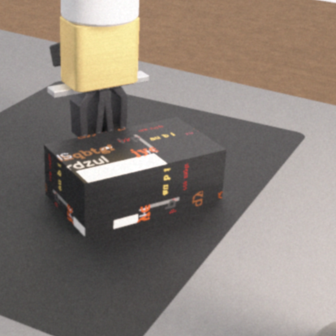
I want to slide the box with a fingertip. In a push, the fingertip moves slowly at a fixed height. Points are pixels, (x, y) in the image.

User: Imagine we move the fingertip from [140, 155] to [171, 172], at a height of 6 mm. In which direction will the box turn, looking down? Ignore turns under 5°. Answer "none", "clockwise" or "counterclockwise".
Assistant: clockwise
